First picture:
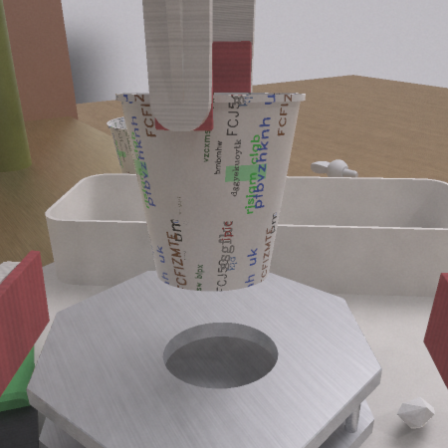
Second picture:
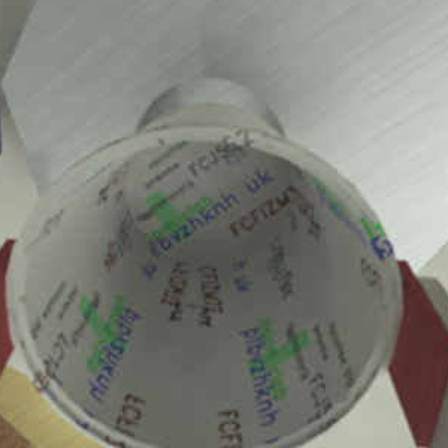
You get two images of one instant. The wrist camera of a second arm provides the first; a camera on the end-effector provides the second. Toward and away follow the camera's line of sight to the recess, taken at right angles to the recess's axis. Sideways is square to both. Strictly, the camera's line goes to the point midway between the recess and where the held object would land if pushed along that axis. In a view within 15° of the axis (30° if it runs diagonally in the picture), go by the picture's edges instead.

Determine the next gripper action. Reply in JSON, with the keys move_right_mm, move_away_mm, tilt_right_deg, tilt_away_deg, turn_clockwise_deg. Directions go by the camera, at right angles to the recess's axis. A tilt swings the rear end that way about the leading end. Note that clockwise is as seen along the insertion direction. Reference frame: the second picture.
{"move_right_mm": -3.4, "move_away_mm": 4.9, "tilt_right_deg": -7, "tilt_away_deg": 4, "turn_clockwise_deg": 0}
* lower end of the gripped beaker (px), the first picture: [213, 271]
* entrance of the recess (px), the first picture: [220, 352]
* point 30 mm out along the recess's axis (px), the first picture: [219, 285]
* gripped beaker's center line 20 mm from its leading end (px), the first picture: [212, 219]
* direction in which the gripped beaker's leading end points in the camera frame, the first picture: [0.00, 0.93, 0.37]
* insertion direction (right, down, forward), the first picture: [0.01, 0.87, 0.49]
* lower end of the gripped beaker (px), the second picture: [209, 190]
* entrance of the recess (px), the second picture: [209, 160]
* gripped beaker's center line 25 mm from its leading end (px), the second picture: [207, 231]
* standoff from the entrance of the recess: 32.9 mm
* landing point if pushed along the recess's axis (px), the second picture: [227, 150]
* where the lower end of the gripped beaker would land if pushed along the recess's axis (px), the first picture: [215, 344]
